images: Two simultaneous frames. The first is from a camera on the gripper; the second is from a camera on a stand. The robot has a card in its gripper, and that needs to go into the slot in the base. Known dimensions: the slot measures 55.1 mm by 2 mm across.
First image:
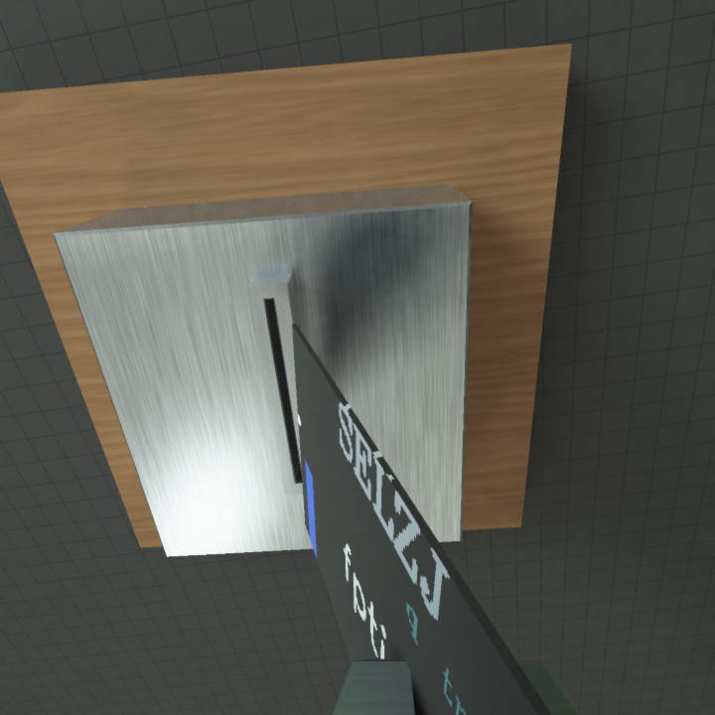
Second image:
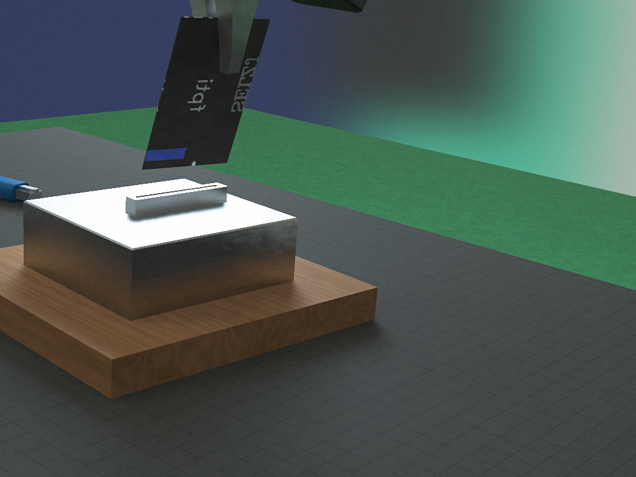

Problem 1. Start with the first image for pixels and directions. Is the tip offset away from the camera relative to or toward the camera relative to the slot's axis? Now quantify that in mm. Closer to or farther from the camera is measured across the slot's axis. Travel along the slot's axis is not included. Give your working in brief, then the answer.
The first image: tip at (300, 433), slot at (285, 400)
The second image: tip at (185, 166), slot at (178, 191)
Let g be the gap along the axis, d the offset away from the first image's camera, and s the offset to the right in the first image
s ≈ 5.3 mm
In the first image it looks 6.4 mm out along the axis: 0.54 g + 0.84 d - 0.03 s = 6.4
In the second image it looks 13.5 mm out along the axis: 0.97 g - 0.08 d - 0.23 s = 13.5
Solving: g = 15.0 mm, d = -1.8 mm
=> Toward, 1.8 mm
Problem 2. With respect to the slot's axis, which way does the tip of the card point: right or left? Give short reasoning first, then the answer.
Tip at (300, 433)
50 mm back along its center line: (382, 626)
If it were straight, that would be at (260, 650)
The difference has a component of 114.4 px right
At about 7.24 px/mm, that's 114.4 / 7.24 = 15.8 mm
Its rear end leans asin(15.8 / 50) = 18° that way, so its tip points left
=> Left
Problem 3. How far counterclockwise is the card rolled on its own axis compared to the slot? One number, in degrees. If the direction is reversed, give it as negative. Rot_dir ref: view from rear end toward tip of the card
-4
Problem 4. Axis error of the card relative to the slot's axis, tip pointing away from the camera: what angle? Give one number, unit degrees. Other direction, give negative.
6
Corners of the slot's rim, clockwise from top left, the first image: (265, 301), (273, 301), (302, 482), (295, 483)
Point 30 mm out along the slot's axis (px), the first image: (265, 478)
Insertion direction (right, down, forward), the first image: [0.00, -0.44, 0.90]
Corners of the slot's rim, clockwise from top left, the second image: (135, 196), (215, 184), (218, 185), (138, 197)
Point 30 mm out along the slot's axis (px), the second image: (180, 136)
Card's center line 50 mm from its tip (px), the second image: (208, 82)
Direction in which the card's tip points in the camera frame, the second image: [-0.30, 0.82, 0.49]
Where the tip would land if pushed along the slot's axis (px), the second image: (184, 193)
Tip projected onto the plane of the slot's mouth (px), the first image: (307, 399)
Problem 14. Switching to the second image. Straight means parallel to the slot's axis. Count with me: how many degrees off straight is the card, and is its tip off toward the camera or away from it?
16 degrees, away from the camera.
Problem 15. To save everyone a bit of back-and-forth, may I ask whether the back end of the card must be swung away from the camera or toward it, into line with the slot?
Away
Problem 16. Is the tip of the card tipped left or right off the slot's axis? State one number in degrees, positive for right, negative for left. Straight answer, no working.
-12
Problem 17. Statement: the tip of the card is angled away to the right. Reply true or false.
false
